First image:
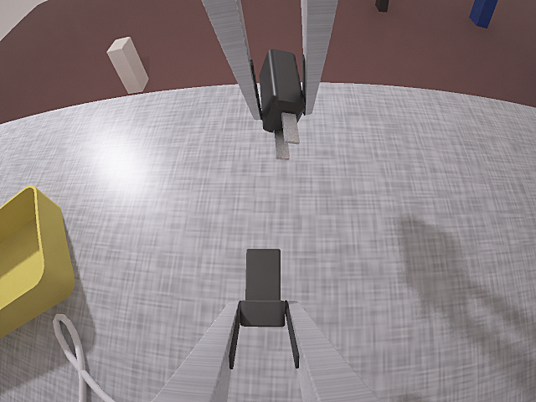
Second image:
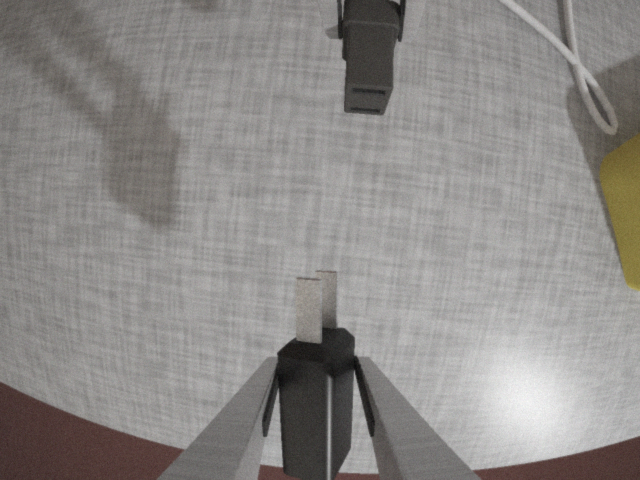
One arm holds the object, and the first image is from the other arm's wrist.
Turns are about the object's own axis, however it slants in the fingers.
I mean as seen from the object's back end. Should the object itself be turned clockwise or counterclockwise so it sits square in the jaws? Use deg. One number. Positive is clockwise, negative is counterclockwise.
21.1
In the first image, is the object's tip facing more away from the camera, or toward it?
toward
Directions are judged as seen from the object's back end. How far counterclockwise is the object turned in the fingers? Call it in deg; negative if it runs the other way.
21.1
